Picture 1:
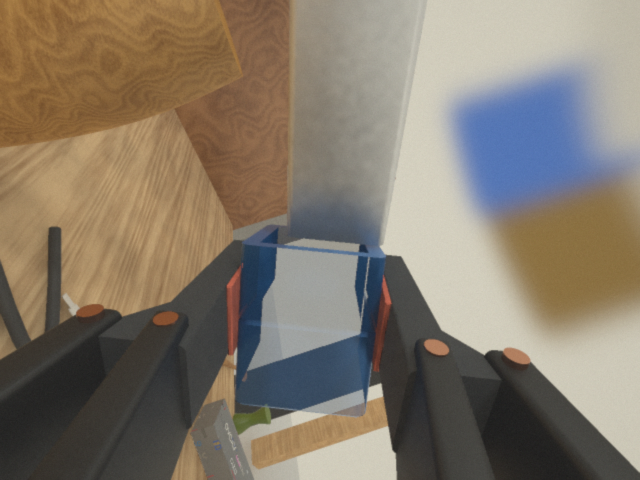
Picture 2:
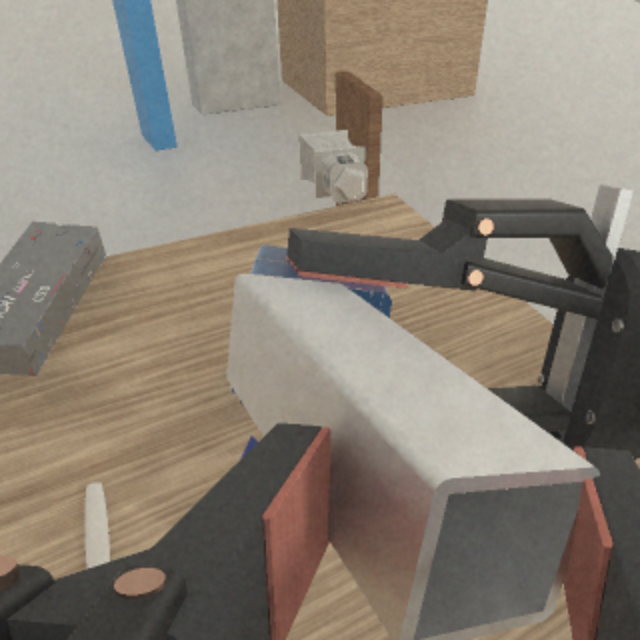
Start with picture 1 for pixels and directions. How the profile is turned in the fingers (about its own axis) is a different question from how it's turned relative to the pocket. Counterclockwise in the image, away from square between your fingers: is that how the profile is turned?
No

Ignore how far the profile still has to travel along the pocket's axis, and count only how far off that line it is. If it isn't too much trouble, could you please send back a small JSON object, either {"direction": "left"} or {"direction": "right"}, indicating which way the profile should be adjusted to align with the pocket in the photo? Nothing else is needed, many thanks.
{"direction": "left"}

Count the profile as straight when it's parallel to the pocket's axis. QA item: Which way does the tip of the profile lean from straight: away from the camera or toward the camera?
The tip leans 19° away from the camera.

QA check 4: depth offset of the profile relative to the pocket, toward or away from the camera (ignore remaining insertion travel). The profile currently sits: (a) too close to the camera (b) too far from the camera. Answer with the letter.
b

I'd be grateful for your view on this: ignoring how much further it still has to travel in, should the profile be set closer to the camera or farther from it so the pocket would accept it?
closer
